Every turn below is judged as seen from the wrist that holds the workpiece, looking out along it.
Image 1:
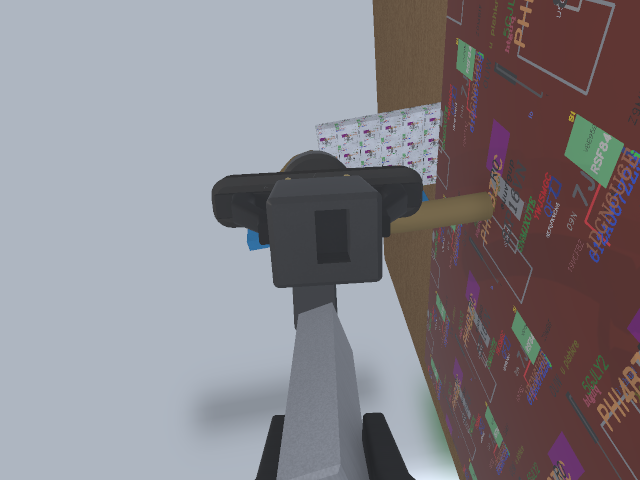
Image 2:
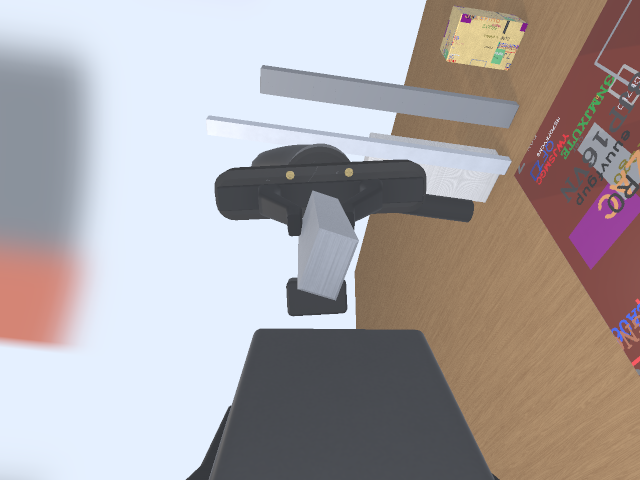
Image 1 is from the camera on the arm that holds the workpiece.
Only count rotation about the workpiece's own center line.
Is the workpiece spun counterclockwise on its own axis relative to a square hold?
Yes
